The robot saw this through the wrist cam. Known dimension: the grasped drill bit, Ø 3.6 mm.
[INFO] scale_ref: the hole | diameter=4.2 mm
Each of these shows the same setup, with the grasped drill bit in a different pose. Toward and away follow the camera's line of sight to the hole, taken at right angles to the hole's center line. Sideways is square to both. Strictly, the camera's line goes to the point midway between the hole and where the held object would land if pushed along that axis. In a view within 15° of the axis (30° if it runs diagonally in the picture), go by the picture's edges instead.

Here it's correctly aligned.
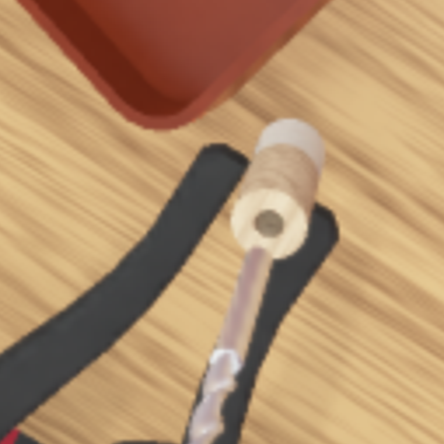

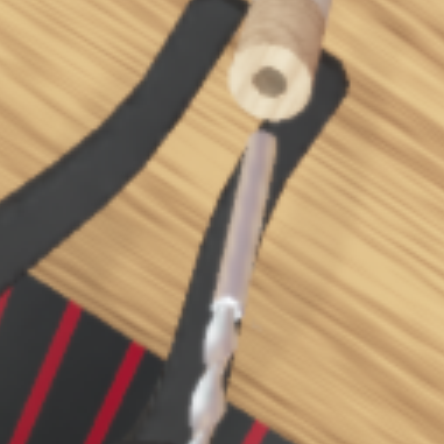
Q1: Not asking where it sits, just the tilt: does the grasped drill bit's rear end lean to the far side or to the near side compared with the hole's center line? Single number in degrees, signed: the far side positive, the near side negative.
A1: 12

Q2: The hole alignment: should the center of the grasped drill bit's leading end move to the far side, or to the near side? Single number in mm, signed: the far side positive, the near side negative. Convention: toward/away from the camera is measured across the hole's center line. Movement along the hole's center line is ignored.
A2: -4

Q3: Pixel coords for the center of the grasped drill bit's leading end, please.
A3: [262, 140]

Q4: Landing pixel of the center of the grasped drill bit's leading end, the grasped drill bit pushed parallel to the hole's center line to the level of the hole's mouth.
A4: [270, 114]

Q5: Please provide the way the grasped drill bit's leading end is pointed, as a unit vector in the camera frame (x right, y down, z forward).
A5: [0.05, -0.79, 0.61]

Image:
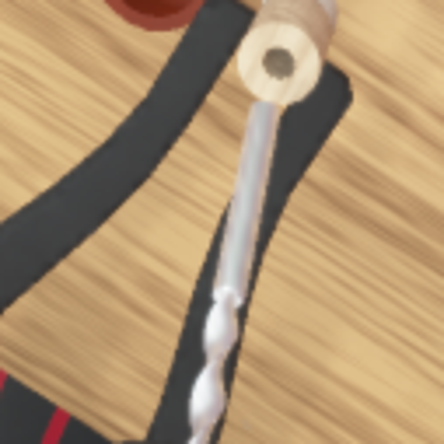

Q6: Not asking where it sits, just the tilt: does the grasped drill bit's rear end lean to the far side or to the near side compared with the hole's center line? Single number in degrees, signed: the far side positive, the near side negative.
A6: 29

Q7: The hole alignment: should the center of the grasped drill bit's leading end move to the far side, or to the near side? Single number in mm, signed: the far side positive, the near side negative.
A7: -2

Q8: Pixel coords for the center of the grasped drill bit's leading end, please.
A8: [265, 109]

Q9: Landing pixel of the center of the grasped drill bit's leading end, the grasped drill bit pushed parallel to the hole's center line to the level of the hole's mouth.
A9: [276, 82]

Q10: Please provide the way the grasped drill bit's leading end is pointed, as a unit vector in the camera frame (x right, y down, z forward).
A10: [0.07, -0.85, 0.52]

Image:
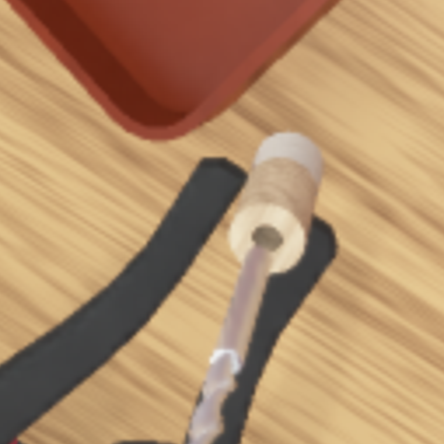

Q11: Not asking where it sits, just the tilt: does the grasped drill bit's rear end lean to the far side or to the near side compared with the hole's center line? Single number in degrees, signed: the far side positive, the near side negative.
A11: 0

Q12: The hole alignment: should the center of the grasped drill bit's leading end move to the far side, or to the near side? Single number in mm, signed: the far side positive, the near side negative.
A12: 1

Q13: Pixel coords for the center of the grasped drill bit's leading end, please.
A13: [258, 257]

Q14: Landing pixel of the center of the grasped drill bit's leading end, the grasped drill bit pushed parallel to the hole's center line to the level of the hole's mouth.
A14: [267, 230]

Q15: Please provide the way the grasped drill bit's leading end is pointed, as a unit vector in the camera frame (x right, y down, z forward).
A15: [0.01, -0.53, 0.85]

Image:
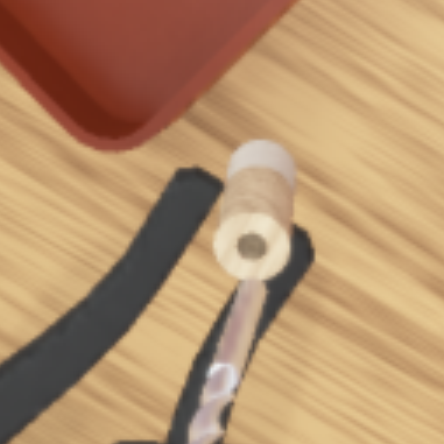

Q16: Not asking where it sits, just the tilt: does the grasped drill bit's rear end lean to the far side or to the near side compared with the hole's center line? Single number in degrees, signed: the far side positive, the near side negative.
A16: -5

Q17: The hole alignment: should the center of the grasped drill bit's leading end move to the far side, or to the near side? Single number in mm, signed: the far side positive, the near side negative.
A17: -1

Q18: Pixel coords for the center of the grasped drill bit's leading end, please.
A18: [253, 289]

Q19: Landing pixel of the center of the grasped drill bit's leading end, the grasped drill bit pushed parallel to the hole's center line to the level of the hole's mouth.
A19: [257, 254]

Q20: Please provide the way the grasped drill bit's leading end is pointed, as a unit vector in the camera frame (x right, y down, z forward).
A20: [-0.01, -0.45, 0.89]

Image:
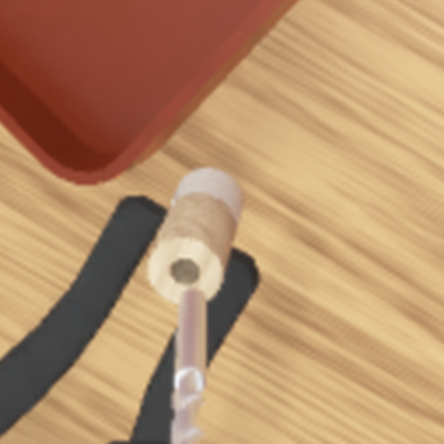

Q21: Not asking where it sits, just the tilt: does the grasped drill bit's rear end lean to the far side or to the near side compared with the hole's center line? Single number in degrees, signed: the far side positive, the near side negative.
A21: -8

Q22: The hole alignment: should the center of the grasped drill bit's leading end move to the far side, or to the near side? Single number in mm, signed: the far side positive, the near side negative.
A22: 2

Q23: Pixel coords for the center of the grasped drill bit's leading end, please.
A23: [193, 300]

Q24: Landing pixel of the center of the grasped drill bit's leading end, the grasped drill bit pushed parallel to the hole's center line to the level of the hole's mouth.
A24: [205, 262]

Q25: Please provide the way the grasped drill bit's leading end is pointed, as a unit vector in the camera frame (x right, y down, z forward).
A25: [-0.15, -0.42, 0.89]

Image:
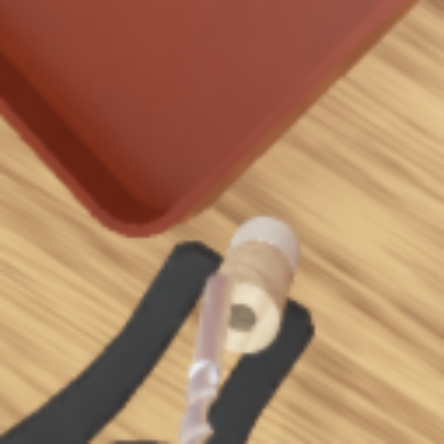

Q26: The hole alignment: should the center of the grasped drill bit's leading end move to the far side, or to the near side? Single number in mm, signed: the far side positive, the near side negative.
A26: 5

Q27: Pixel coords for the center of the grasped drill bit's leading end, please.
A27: [220, 285]

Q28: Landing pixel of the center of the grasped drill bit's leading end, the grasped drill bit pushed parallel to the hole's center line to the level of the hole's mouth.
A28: [223, 278]

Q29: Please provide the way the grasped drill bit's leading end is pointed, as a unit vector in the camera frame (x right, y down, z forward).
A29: [-0.09, -0.46, 0.88]

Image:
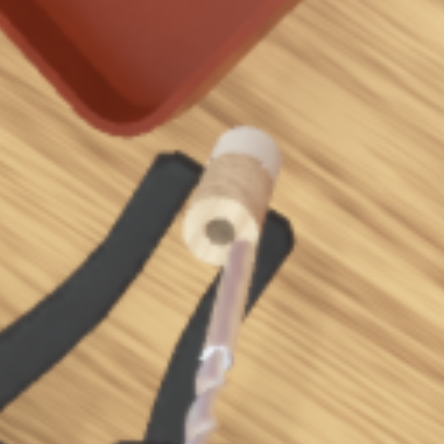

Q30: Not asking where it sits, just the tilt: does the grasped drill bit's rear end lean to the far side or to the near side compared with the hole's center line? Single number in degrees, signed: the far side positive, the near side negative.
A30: 0

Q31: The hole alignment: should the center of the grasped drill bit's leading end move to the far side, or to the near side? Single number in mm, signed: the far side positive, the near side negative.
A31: 4

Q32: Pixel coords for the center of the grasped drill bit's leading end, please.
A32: [242, 250]

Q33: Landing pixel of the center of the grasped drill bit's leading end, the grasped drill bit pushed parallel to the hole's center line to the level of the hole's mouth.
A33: [253, 215]

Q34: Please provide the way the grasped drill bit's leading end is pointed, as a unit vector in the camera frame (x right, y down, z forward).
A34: [-0.03, -0.55, 0.84]
